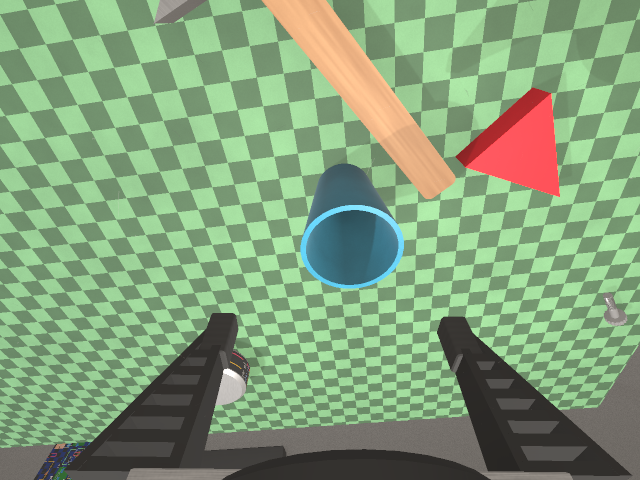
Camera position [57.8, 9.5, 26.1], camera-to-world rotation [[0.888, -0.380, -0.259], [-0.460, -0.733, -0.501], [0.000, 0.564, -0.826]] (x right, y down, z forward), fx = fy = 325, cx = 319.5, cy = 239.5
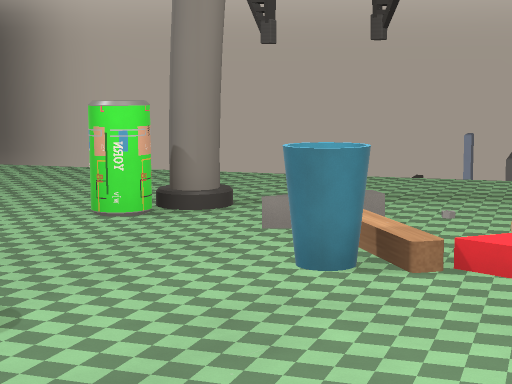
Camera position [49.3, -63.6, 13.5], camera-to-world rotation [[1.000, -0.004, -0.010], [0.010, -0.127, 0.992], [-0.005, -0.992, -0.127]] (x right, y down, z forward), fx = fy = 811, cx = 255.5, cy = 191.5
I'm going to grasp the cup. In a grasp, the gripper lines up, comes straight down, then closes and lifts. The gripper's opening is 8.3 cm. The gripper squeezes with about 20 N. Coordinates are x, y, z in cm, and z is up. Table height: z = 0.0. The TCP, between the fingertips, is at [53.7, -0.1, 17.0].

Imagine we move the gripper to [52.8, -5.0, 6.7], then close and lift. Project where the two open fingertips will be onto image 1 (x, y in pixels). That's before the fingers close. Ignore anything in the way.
[294, 259] and [403, 261]

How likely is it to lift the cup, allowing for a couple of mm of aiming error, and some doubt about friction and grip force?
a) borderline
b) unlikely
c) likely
b

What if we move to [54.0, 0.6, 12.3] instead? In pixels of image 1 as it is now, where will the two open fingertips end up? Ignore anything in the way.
[254, 242] and [414, 245]

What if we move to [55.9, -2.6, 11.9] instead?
[314, 267] and [461, 269]

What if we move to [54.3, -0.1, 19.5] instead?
[235, 373] and [476, 376]

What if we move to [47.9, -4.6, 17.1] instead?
[197, 411] and [355, 413]

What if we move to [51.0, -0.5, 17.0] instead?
[193, 347] and [381, 350]

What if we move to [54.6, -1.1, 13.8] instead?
[276, 279] and [441, 281]

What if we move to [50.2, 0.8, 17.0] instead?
[156, 335] and [351, 338]

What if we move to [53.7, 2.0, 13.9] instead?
[225, 242] and [406, 246]
